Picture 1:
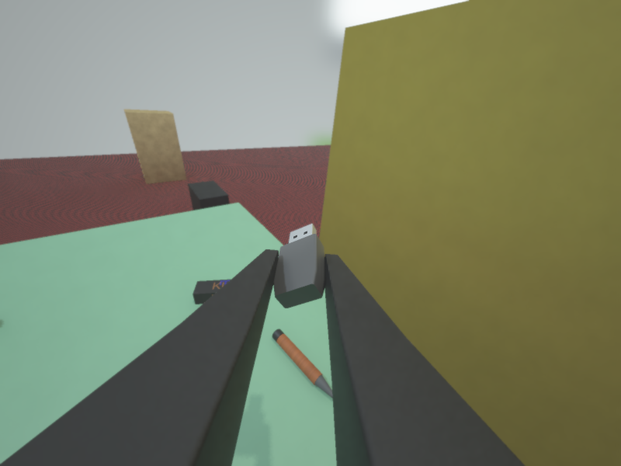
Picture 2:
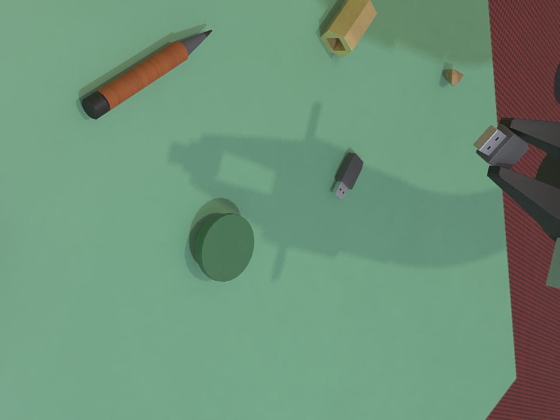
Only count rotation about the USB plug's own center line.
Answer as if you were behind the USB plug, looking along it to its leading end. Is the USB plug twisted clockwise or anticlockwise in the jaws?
Anticlockwise
